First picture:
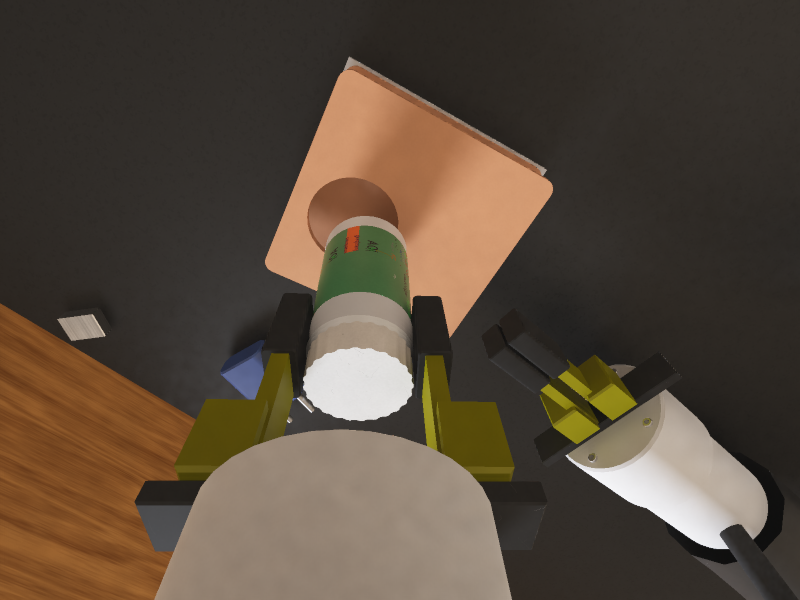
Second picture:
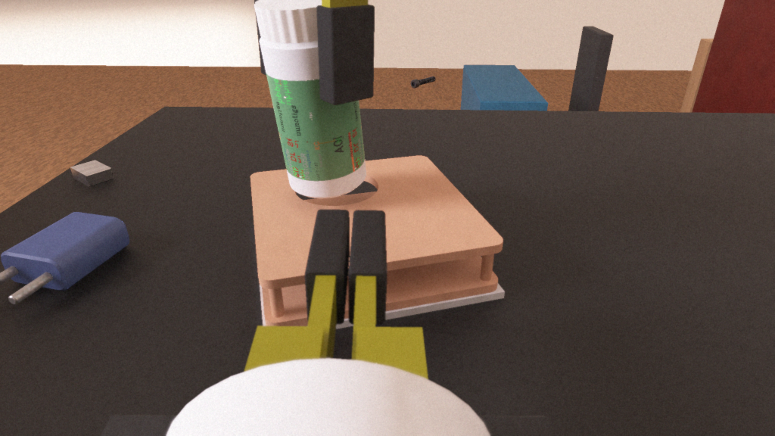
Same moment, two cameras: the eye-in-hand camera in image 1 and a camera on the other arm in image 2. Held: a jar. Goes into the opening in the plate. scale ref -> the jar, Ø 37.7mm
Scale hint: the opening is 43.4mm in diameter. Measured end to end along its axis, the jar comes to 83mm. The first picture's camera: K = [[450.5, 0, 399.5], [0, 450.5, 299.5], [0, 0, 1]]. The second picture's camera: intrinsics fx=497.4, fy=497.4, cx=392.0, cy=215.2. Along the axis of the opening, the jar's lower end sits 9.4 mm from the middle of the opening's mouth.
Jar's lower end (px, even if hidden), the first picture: (366, 249)
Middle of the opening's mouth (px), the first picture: (352, 222)
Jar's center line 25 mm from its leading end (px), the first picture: (364, 281)
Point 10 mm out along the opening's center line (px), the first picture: (350, 230)
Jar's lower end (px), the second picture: (328, 179)
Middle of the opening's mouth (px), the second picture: (336, 186)
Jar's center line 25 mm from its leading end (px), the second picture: (321, 133)
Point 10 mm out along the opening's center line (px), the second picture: (335, 169)
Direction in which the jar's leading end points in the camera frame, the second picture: [0.06, 0.82, 0.57]
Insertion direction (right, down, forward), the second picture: [0.00, 0.88, 0.47]
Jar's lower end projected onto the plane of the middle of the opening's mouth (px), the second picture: (329, 196)
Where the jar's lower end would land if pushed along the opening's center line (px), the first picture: (368, 241)
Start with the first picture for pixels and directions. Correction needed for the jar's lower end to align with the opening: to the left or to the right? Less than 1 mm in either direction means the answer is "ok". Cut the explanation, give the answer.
Left
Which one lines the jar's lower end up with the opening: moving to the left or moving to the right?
Left
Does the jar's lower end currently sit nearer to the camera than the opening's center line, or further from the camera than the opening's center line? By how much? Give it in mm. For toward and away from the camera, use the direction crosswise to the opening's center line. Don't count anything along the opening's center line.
Further, 7.7 mm
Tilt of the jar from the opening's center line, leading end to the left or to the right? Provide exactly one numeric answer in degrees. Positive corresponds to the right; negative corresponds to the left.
-4.2
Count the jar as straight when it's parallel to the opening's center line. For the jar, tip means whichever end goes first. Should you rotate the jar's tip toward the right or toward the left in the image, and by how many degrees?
Toward the right, 4.2°
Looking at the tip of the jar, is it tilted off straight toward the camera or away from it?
Toward
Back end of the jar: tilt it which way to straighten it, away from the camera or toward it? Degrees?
Toward the camera, 6.5°
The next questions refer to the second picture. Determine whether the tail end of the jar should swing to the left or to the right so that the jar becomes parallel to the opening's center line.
Right
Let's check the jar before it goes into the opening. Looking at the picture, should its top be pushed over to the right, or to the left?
Right
